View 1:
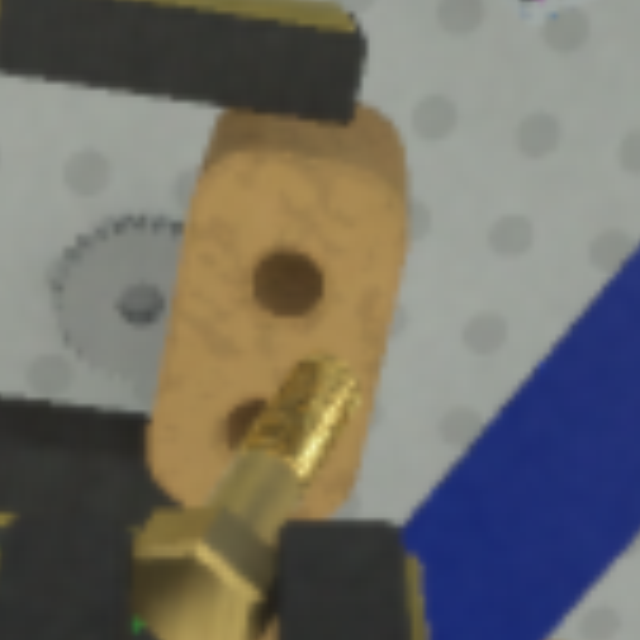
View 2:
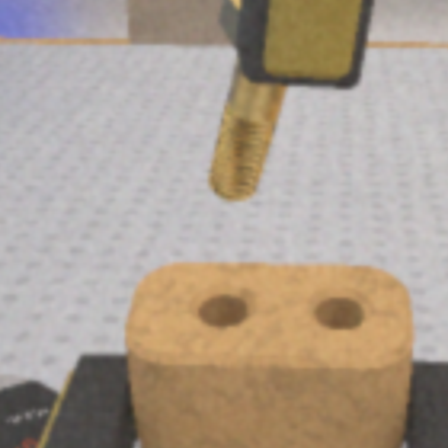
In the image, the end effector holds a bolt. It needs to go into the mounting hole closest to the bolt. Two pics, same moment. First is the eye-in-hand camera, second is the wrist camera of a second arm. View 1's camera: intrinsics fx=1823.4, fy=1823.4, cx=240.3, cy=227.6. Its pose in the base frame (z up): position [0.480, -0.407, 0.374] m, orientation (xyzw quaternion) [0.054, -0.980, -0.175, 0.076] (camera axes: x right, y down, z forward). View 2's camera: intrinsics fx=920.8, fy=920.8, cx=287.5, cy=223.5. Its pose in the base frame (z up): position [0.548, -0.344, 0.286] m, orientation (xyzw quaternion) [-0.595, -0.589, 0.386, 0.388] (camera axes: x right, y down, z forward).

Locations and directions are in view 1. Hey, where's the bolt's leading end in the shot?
[326, 383]
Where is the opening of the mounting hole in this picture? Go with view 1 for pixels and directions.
[287, 288]
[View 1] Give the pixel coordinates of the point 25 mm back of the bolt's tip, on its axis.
[203, 584]
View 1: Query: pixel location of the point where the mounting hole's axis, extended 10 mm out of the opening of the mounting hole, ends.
[281, 333]
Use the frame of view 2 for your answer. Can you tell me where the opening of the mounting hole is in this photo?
[223, 304]
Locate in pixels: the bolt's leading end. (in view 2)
[232, 183]
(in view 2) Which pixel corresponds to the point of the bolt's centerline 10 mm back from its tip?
[248, 124]
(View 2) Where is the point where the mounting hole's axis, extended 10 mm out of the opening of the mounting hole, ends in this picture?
[219, 238]
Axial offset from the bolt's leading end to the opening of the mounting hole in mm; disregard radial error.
14.9 mm
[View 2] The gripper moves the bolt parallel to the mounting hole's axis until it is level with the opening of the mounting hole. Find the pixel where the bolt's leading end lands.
[236, 283]
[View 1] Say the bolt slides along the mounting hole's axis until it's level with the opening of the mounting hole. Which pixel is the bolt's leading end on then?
[331, 311]
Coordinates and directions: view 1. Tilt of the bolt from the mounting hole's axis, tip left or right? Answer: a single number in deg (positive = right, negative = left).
16.6
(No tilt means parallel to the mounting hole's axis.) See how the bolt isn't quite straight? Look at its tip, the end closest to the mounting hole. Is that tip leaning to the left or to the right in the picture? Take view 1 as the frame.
Right
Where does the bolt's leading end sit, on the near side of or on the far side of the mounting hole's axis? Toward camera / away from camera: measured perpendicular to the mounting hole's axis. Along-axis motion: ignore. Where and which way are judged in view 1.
far side
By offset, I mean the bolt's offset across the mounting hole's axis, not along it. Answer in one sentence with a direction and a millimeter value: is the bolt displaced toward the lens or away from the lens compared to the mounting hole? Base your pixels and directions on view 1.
It is displaced 1.7 mm away from the lens.
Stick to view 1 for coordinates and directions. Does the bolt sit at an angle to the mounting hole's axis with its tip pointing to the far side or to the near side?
near side
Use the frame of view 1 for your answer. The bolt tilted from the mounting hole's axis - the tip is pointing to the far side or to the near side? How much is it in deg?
near side, 12.1°
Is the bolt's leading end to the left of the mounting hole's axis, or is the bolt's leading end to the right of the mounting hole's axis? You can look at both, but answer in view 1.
right
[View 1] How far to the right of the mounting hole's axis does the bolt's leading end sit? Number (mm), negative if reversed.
4.0
